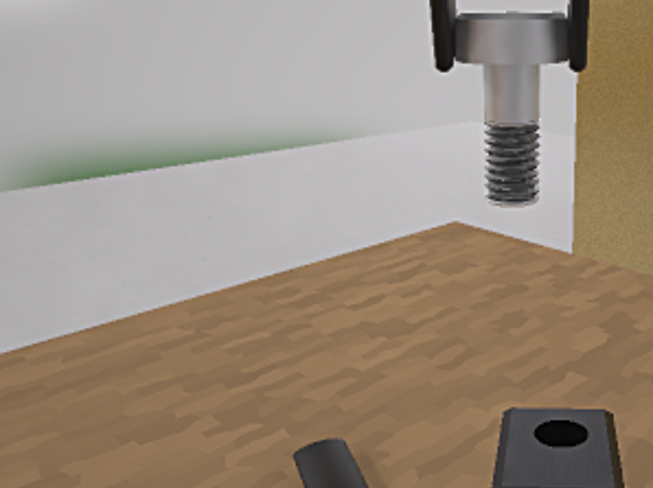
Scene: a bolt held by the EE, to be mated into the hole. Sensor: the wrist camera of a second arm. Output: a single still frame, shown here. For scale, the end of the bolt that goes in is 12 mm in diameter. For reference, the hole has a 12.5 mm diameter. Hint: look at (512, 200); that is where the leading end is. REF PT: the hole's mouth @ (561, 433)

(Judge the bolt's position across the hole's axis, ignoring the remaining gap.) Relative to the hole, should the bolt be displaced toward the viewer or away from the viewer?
Away from the viewer
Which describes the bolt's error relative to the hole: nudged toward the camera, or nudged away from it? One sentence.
It's nudged toward the camera.
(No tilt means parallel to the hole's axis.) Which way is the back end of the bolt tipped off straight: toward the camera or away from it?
The back end is tipped toward the camera.
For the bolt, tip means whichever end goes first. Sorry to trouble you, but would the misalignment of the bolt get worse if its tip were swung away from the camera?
Yes
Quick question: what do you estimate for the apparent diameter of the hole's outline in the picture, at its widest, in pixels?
55 px
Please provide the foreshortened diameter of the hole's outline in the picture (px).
28 px
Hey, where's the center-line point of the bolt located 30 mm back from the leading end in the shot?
(511, 57)
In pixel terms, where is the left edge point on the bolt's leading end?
(485, 199)
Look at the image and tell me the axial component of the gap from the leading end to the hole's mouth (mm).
54.7 mm
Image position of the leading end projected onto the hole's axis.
(560, 197)
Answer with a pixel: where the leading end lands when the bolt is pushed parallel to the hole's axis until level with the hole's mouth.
(515, 437)
